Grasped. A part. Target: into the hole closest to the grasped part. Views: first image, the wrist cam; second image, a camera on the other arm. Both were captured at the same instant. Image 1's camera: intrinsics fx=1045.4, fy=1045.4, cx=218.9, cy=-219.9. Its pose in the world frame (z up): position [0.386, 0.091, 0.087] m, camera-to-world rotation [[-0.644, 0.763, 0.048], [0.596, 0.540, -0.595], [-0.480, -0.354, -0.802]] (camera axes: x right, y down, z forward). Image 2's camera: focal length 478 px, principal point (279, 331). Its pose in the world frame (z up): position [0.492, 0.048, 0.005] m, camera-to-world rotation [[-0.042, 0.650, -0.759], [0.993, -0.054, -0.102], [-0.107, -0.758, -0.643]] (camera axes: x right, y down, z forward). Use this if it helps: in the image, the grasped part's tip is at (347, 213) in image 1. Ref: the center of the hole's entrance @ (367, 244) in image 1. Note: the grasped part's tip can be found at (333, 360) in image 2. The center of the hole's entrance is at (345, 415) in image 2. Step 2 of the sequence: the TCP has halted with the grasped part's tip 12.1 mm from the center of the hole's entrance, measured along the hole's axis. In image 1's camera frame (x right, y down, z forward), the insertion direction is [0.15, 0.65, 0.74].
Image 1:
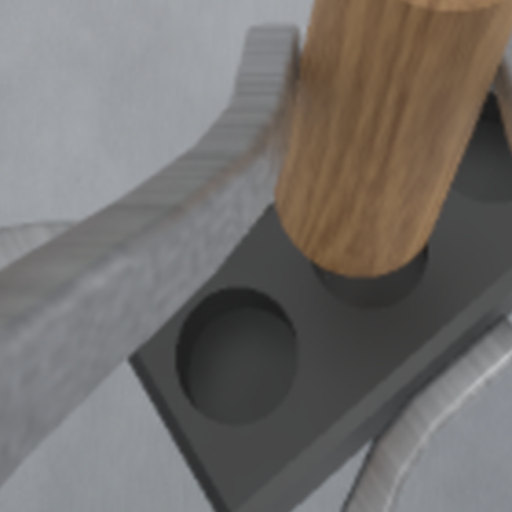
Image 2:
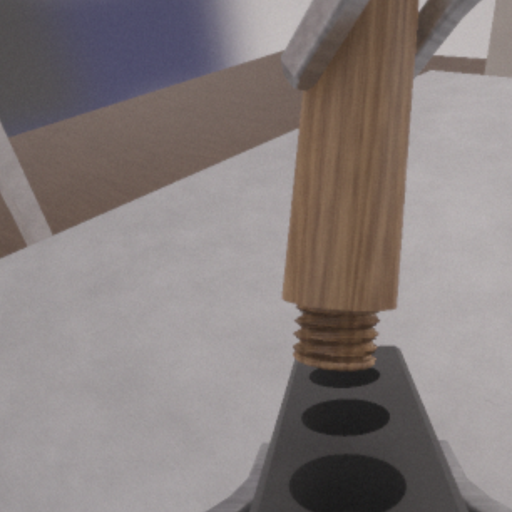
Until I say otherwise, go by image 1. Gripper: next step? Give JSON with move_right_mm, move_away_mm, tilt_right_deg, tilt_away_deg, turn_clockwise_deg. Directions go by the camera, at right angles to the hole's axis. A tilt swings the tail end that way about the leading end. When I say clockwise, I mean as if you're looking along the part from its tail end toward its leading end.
{"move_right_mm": 2.1, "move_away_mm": -0.6, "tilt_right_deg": -8, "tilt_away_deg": 4, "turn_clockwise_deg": 0}
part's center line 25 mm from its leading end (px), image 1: (366, 153)
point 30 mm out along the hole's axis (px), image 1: (357, 166)
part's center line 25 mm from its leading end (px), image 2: (345, 224)
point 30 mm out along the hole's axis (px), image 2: (337, 263)
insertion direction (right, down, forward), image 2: [0.08, 0.97, 0.24]
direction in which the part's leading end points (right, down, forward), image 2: [-0.06, 0.98, 0.18]
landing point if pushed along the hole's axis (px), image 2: (336, 419)
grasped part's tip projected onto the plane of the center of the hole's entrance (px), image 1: (352, 242)
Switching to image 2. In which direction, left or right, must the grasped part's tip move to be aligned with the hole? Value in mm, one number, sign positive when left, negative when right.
-1.7
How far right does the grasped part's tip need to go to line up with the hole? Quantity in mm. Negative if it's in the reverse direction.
1.7
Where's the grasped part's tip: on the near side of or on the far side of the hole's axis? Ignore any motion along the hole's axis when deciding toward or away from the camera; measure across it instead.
near side
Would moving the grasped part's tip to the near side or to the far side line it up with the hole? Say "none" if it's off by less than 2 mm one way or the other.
none
